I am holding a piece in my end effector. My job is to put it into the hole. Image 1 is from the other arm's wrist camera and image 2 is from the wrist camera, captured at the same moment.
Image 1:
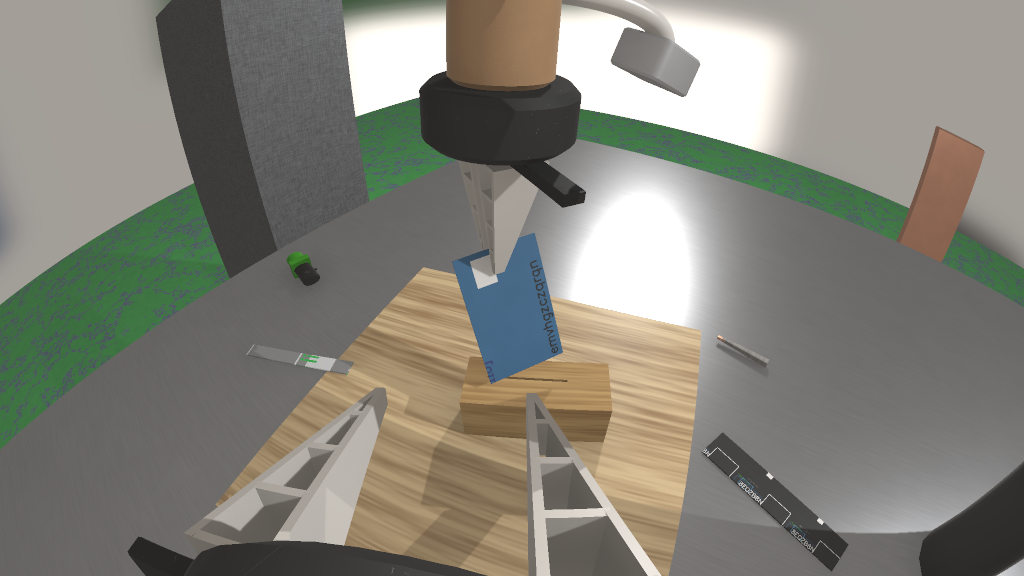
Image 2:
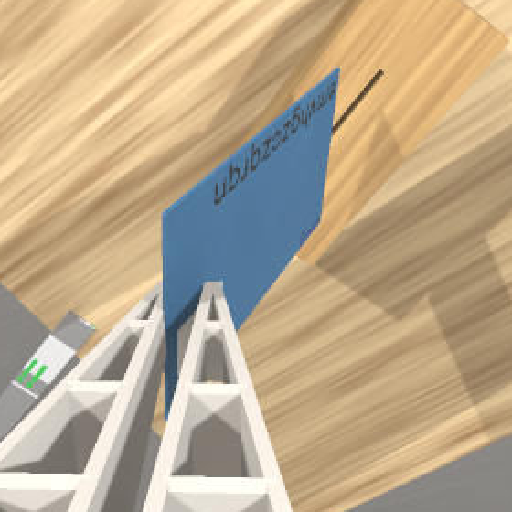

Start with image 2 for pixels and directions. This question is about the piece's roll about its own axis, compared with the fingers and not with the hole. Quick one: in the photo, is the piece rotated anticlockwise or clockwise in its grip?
It's rotated clockwise in its grip.
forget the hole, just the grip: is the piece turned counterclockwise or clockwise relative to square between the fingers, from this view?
clockwise
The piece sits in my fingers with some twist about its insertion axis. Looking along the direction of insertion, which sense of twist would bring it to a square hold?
Counterclockwise
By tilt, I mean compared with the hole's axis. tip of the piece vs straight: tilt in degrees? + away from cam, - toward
-4°
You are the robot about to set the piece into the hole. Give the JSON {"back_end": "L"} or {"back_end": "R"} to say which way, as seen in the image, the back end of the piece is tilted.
{"back_end": "L"}
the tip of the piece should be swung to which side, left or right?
left
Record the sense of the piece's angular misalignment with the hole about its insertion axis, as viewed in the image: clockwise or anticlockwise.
anticlockwise
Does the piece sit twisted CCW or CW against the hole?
It sits twisted 29° CCW.
